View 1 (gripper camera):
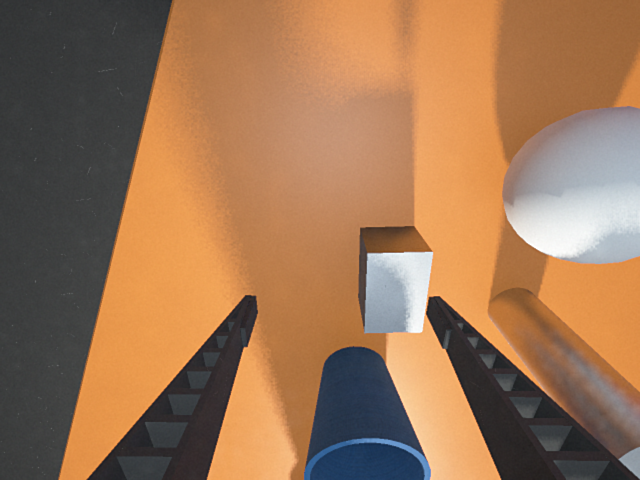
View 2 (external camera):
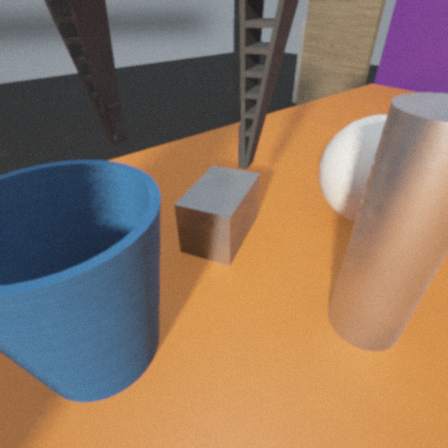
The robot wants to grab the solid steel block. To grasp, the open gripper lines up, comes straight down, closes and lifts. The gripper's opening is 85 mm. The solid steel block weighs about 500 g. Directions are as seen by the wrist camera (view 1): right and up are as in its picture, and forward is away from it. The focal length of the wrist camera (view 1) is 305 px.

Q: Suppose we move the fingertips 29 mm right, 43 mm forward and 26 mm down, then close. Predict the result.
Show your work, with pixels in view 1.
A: Open fingertips: (316, 330) and (449, 330)
Their height above the table: 23 mm
Way in: clear.
Between the pads: nothing. They close 3 mm to the side of it.
Answer: The fingers miss it, and close on air.

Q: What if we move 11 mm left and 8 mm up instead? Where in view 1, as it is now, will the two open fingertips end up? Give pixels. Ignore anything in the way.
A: (236, 289) and (405, 289)
